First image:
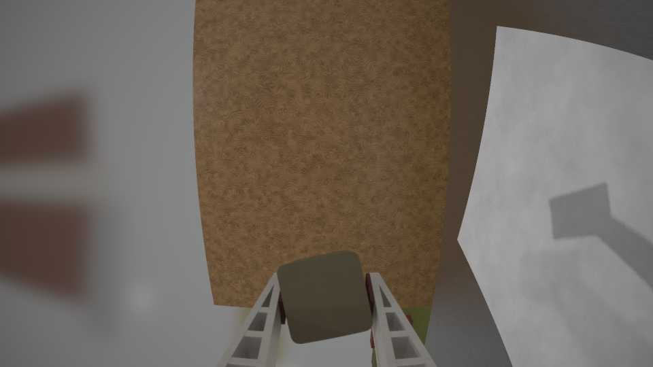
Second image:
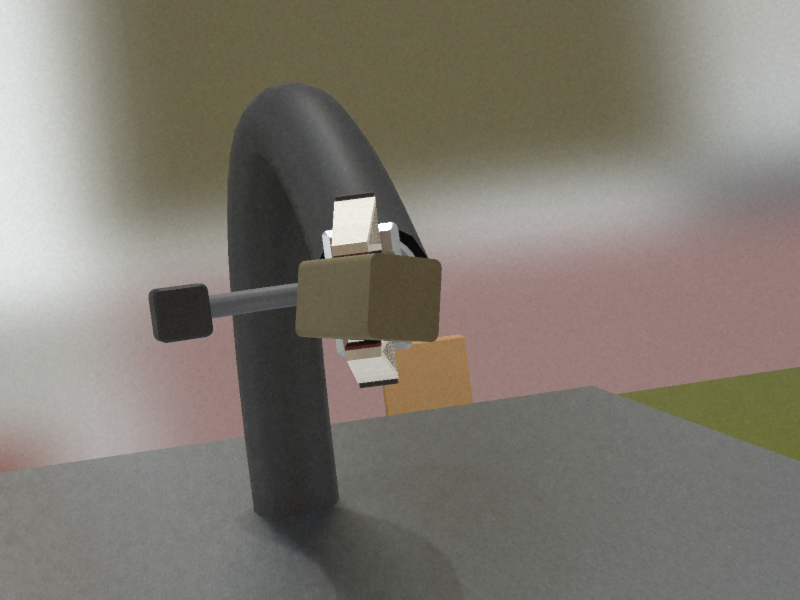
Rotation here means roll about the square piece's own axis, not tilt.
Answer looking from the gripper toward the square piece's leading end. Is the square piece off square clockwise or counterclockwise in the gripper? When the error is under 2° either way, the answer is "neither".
counterclockwise
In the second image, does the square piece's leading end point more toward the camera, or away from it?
toward
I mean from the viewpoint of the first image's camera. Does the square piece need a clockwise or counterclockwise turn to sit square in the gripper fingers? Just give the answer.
clockwise
